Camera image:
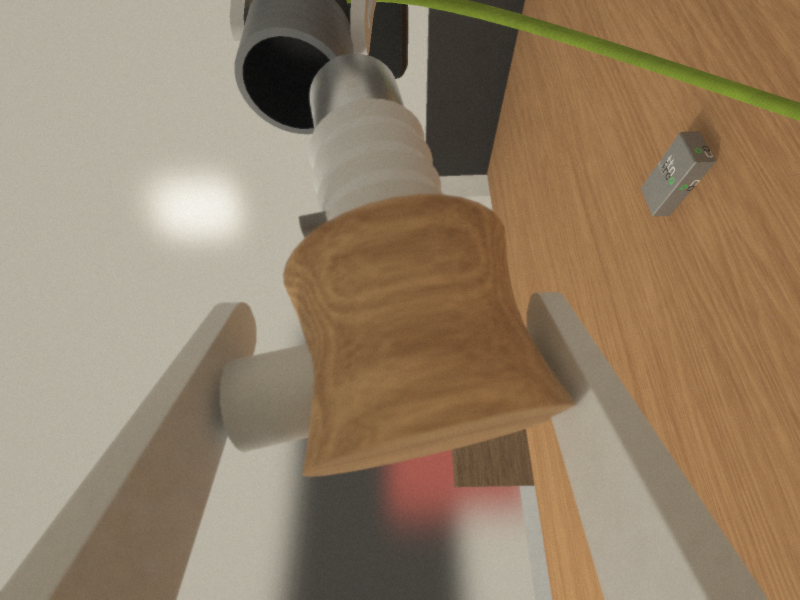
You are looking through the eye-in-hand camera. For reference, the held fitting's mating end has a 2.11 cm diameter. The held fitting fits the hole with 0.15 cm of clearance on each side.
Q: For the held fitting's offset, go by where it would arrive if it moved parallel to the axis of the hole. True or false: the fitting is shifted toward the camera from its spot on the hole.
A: True

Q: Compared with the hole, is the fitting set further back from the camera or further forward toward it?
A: Further forward

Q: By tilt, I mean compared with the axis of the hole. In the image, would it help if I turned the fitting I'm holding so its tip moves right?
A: Yes

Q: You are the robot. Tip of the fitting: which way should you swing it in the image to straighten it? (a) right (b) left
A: a

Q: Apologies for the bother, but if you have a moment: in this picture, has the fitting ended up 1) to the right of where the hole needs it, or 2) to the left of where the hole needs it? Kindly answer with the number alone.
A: 1

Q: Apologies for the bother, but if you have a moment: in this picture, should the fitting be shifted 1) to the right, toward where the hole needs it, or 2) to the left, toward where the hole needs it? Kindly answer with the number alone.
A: 2
